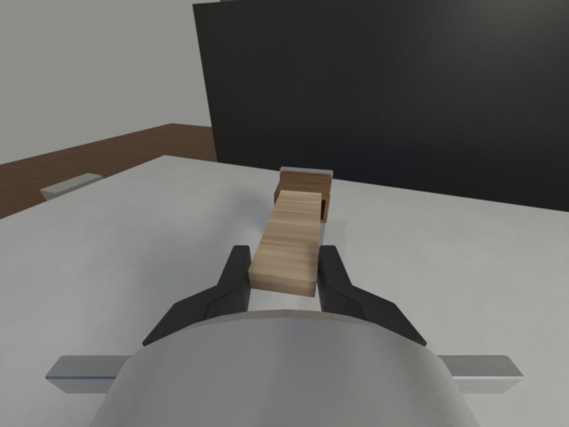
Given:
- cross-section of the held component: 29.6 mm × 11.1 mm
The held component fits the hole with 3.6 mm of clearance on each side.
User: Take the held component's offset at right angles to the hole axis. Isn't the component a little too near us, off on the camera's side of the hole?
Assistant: Yes

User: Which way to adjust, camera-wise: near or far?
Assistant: Far.
